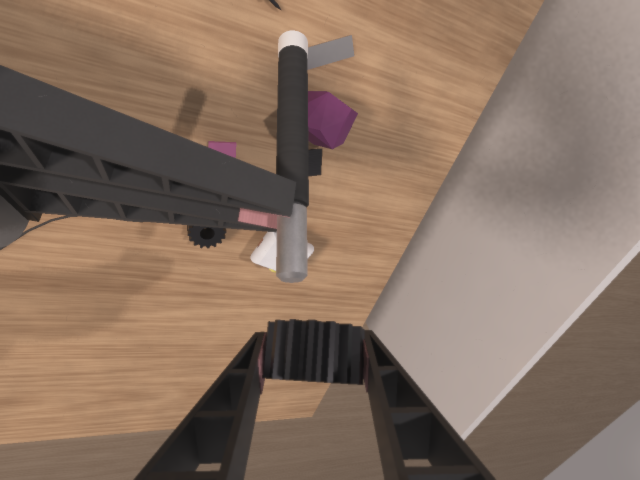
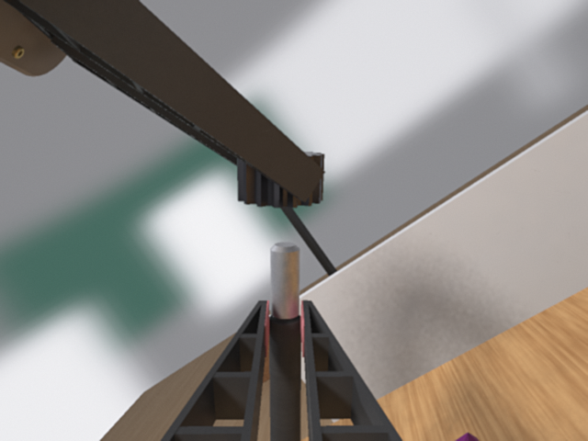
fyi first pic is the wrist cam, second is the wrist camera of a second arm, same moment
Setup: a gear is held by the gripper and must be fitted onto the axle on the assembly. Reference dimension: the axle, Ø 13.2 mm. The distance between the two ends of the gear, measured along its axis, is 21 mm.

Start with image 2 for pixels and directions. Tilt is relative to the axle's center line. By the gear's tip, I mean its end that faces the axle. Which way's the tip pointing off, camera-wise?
Away from the camera.

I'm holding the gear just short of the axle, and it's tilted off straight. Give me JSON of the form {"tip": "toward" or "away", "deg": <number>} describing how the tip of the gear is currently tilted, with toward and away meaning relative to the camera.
{"tip": "away", "deg": 4}

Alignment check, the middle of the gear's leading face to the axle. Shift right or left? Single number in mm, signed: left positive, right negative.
-2

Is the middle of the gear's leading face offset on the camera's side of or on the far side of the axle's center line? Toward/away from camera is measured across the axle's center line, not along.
far side
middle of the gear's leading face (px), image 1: (315, 326)
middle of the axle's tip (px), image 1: (291, 280)
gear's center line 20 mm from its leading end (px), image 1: (312, 379)
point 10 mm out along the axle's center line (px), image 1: (291, 304)
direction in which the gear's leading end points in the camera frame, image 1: [0.06, -0.94, 0.33]
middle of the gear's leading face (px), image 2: (280, 199)
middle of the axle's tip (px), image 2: (285, 244)
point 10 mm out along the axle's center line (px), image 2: (285, 222)
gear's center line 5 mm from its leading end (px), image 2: (280, 188)
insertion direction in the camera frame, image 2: [0.00, 0.98, 0.17]
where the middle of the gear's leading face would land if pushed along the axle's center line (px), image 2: (280, 239)
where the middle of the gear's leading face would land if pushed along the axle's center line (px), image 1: (315, 280)
